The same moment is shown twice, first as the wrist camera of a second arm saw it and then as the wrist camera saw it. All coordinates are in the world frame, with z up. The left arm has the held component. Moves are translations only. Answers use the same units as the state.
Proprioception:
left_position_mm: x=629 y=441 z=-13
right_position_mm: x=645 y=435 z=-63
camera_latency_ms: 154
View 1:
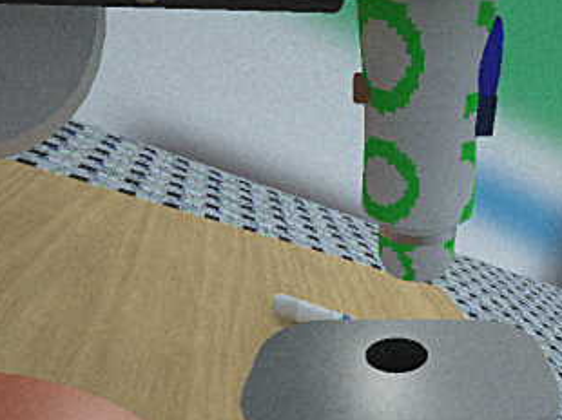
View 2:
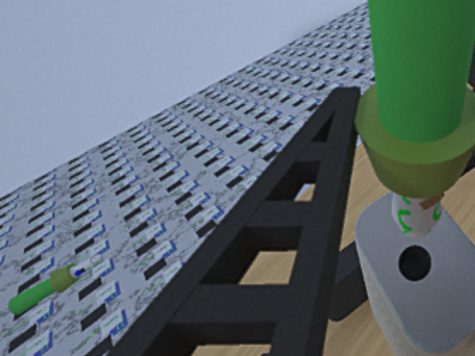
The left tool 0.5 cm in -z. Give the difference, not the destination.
x=0 y=0 z=-5

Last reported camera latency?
154 ms
